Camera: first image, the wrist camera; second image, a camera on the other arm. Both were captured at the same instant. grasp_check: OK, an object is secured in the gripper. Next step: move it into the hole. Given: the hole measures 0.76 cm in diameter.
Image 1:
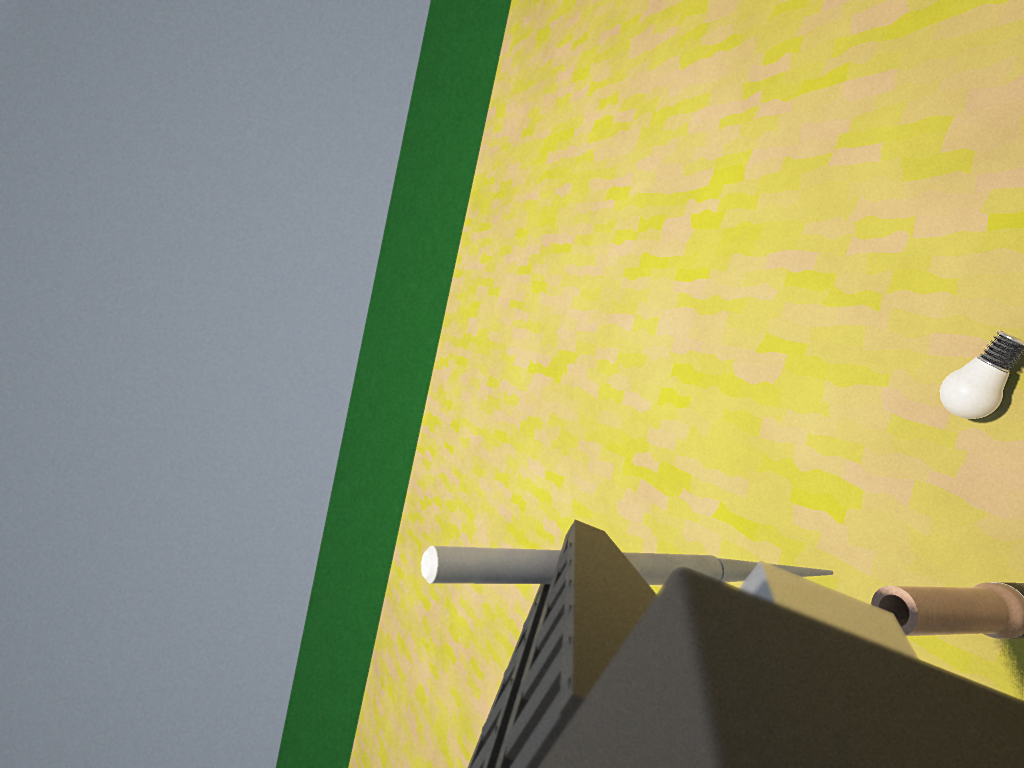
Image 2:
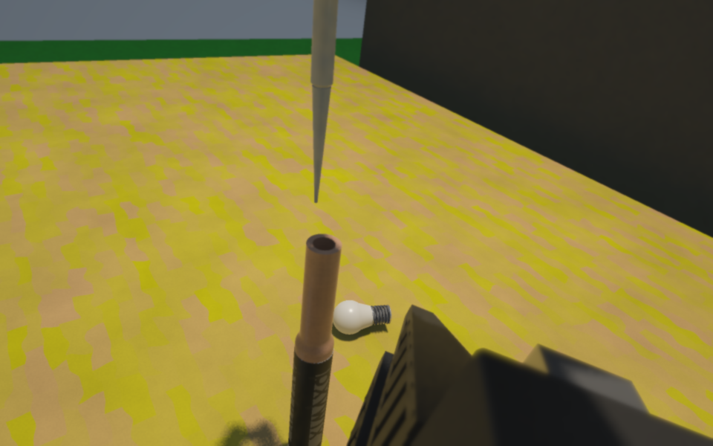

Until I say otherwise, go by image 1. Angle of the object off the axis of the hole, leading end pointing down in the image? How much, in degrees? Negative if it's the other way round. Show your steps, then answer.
Leading end at x=831, y=572
50 mm back along its center line: x=679, y=569
If it were straight, that would be at x=683, y=567
The difference has a component of 2.2 px down in the image
At about 4.7 px/mm, that's 2.2 / 4.7 = 0.5 mm
Its tail end leans asin(0.5 / 50) = 1° that way, so its leading end points up in the image
=> -1
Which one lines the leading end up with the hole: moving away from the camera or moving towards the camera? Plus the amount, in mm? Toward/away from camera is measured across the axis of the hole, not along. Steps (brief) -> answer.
Image 1: leading end at x=831, y=572, hole at x=893, y=610
Image 2: leading end at x=315, y=202, hole at x=324, y=243
Let g be the gap along the axis, d the offset away from image 1's camera, and s the offset downward in image 1
s ≈ -8.8 mm
In image 1 it looks 12.3 mm out along the axis: 0.53 g + 0.84 d + 0.04 s = 12.3
In image 2 it looks 13.7 mm out along the axis: 0.82 g + 0.29 d - 0.49 s = 13.7
Solving: g = 7.9 mm, d = 10.1 mm
=> Towards, 10.1 mm
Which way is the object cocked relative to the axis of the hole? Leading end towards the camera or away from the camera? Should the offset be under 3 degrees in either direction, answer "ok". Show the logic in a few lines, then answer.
Leading end at x=831, y=572
50 mm back along its center line: x=679, y=569
If it were straight, that would be at x=683, y=567
The difference has a component of 4.1 px away from the camera
At about 3.16 px/mm, that's 4.1 / 3.16 = 1.3 mm
Its tail end leans asin(1.3 / 50) = 1° that way, so its leading end points towards the camera
=> ok
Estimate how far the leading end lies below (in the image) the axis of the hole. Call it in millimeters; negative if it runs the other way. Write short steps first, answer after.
Leading end at x=831, y=572, hole at x=893, y=610
Gap along the axis ≈ 7.8 mm
Pushed straight in, it lands at x=850, y=573
Its miss has a component of 37.1 px up in the image
Scale that way ≈ 4.2 px/mm
Offset = 37.1 / 4.2 = 8.8 mm
=> -8.8
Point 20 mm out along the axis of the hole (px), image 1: x=840, y=610
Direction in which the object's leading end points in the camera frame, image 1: [0.89, 0.14, 0.44]
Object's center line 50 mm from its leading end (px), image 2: x=323, y=48
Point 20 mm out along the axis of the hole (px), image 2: x=329, y=189
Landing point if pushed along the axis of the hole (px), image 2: x=314, y=221
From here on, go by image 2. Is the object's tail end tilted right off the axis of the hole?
No
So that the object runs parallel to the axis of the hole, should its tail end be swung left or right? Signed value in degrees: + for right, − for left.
2
